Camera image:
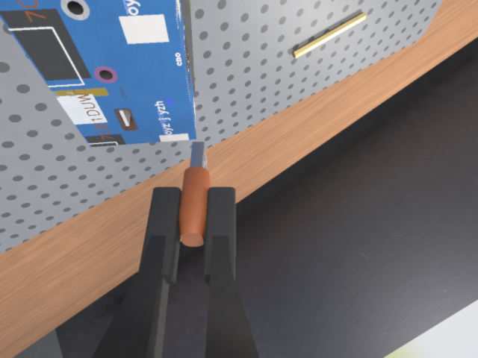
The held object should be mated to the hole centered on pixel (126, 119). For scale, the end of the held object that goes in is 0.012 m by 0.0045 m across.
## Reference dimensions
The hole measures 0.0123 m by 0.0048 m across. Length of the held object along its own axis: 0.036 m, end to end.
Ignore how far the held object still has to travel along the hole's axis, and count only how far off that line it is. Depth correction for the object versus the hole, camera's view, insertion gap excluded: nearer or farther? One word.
farther
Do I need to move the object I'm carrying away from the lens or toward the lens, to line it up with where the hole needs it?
I need to move it away from the lens.
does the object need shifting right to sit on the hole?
no
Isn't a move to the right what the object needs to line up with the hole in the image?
No
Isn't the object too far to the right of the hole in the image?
Yes
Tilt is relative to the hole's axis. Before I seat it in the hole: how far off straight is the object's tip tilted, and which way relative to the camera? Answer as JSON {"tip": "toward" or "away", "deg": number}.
{"tip": "away", "deg": 3.9}
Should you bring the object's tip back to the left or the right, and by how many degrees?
The left, 7.1°
